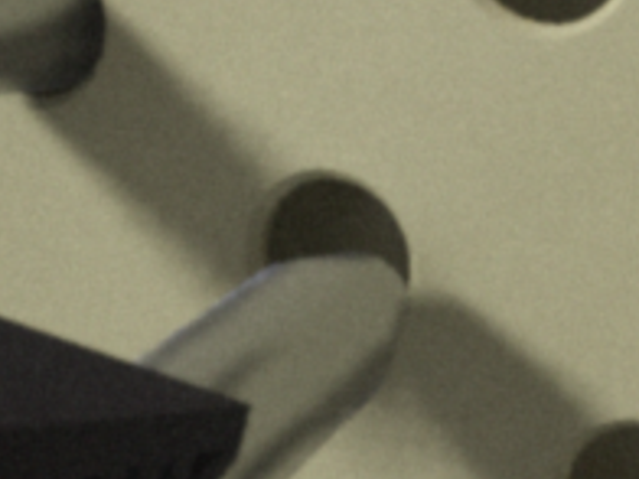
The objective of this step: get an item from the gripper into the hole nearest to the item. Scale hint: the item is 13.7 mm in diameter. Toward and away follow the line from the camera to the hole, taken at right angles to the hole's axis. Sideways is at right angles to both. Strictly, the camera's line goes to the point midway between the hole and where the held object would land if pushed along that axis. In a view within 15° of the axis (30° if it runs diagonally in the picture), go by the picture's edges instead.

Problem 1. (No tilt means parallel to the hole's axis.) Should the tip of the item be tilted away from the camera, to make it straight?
Yes
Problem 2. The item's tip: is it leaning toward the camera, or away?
toward
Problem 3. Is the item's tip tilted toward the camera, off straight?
Yes.
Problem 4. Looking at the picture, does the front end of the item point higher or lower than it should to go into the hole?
higher
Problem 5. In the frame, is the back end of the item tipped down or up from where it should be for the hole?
down
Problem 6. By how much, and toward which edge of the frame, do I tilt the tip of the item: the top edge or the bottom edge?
9° toward the bottom edge
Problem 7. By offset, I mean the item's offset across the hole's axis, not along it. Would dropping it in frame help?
No
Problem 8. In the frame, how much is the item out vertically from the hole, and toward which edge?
4.2 mm, toward the bottom edge
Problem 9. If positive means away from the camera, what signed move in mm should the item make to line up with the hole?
+4.3 mm
